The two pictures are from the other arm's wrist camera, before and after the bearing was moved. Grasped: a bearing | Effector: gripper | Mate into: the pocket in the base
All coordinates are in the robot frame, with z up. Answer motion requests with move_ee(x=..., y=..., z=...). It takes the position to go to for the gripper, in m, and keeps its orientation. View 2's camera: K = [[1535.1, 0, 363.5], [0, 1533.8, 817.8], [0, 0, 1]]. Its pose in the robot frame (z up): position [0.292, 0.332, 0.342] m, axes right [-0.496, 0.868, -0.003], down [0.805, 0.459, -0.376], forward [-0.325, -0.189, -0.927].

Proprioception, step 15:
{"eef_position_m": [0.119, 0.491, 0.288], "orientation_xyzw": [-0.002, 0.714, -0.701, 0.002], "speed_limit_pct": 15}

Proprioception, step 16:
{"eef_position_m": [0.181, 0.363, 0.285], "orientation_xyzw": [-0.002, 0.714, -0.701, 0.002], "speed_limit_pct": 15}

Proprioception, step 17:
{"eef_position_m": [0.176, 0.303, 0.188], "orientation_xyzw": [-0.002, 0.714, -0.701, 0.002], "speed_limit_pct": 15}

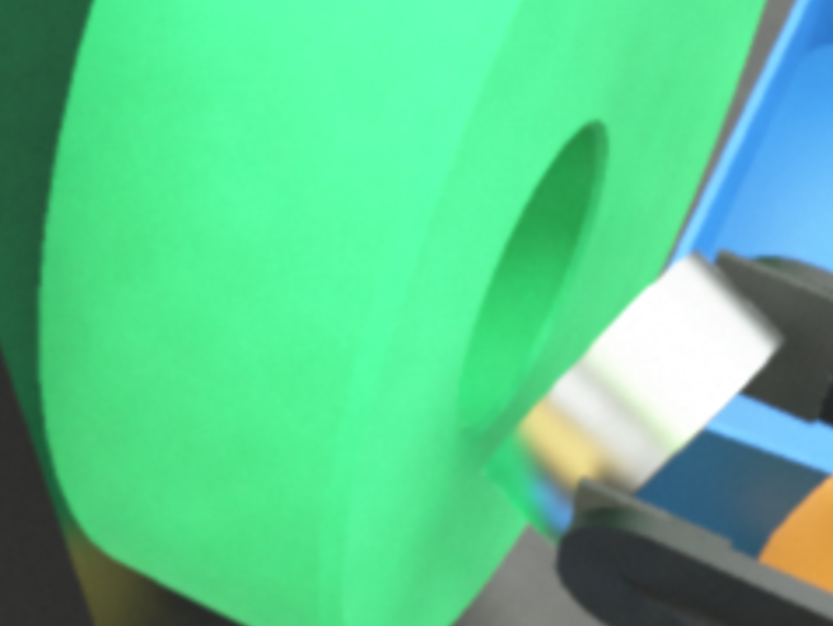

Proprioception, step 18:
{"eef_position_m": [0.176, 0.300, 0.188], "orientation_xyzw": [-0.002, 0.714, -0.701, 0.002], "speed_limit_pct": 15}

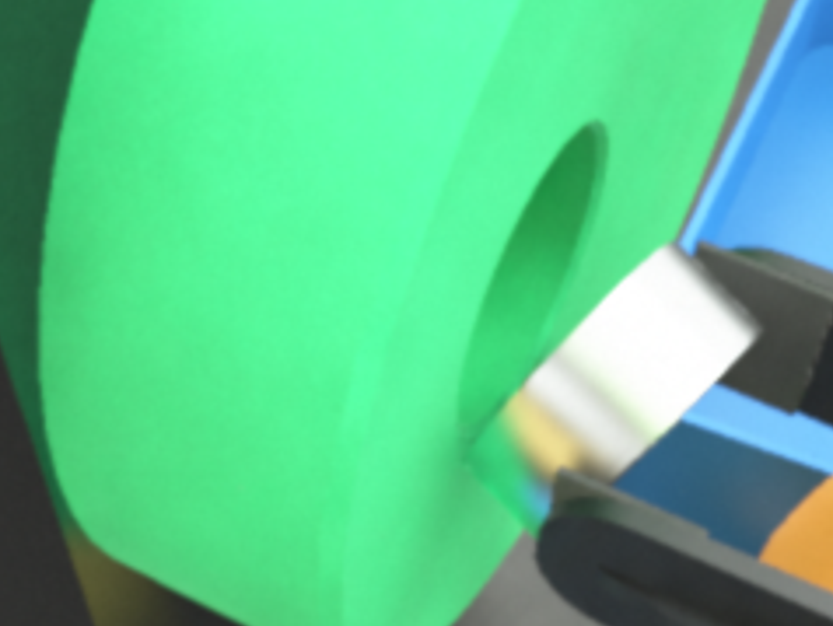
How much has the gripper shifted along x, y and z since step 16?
[-0.005, -0.063, -0.097]
